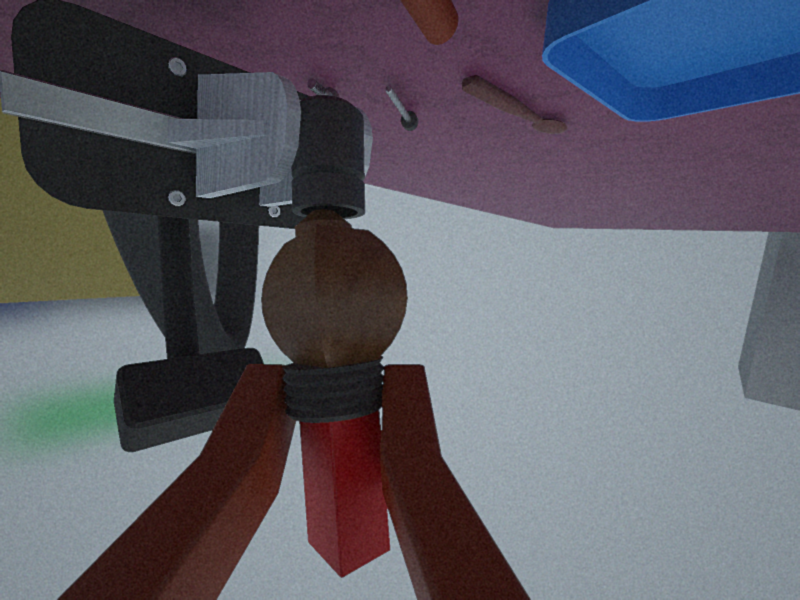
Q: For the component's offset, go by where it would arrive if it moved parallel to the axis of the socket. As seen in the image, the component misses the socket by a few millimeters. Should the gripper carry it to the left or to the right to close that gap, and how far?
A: To the right, 1.6 mm

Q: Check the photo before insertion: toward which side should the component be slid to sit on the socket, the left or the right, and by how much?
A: The right, 1.6 mm

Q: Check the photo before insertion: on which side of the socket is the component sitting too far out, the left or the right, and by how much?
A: The left, 1.6 mm

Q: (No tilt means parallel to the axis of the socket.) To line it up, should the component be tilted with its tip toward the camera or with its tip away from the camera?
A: Tilt it 4° with its tip toward the camera.

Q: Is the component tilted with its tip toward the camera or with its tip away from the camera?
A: It's tilted 4° with its tip away from the camera.

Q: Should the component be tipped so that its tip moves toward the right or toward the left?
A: Its tip should move toward the right.

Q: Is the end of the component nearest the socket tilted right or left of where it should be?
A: left
